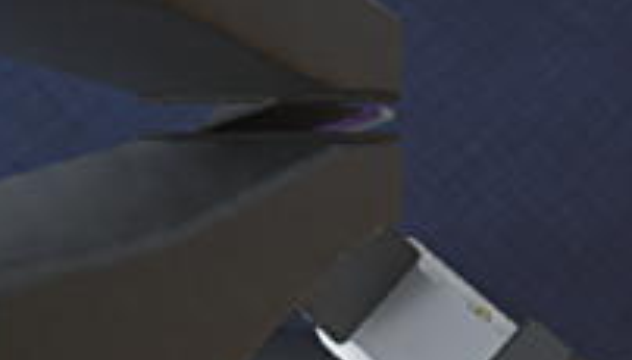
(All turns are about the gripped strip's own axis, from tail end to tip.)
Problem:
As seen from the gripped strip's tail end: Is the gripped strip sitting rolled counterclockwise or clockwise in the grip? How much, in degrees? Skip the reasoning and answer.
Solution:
Counterclockwise, 18°
